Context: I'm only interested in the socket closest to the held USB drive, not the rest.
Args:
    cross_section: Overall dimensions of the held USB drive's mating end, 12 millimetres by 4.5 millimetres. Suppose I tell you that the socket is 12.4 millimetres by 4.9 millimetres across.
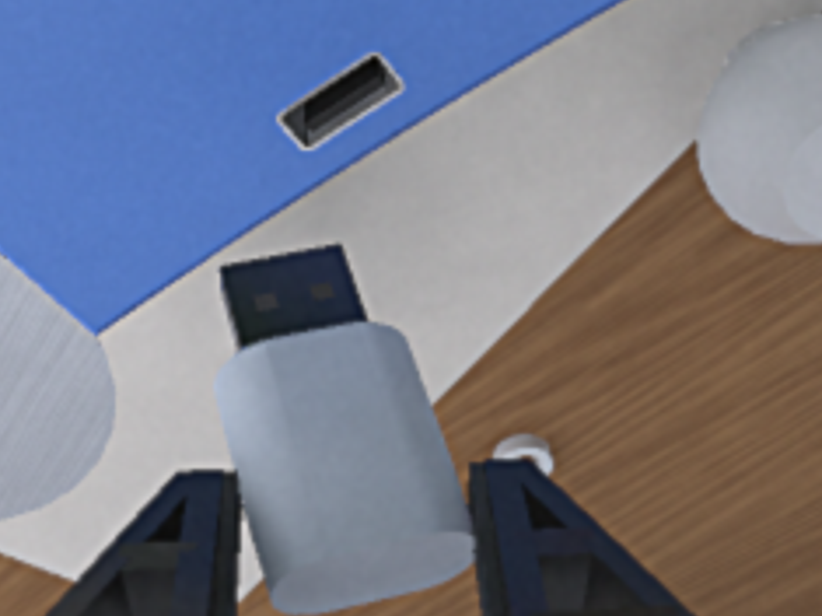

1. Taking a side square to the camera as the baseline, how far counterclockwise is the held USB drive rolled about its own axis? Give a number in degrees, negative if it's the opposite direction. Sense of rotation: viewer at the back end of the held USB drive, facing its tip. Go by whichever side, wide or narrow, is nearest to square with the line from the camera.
-10.1
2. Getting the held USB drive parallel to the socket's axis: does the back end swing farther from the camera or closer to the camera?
Closer
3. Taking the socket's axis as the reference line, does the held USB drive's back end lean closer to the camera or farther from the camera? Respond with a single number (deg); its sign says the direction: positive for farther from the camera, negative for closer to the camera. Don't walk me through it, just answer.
13.6
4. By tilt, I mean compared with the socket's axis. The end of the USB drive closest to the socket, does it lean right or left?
It leans left.
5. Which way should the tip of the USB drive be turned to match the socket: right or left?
Right
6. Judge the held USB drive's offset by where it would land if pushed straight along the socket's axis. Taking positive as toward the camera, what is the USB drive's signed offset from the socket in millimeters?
-8.4 mm
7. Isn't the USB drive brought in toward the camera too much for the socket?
No
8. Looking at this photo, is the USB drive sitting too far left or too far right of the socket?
It's sitting too far left.
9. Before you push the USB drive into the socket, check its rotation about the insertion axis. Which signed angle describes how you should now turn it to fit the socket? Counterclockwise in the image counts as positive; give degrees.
+35.1°
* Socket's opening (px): (340, 102)
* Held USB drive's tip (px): (280, 267)
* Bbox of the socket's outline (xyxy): [278, 53, 402, 149]
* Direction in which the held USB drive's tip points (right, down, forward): [-0.27, -0.84, 0.46]
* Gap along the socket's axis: 17.8 mm
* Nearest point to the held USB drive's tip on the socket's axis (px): (349, 190)
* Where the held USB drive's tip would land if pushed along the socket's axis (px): (279, 173)
